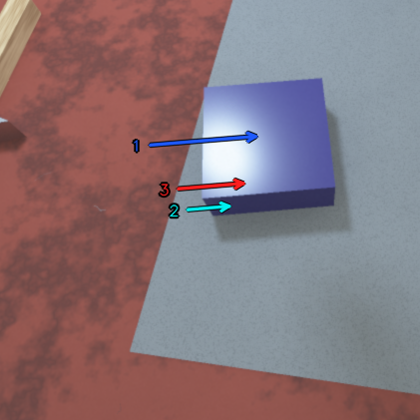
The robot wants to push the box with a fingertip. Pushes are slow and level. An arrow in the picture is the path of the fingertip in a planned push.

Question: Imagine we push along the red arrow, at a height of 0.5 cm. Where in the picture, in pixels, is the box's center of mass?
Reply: (268, 145)

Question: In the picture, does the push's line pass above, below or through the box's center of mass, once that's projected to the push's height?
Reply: Below it

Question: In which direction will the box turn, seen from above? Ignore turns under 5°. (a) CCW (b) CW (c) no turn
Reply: a
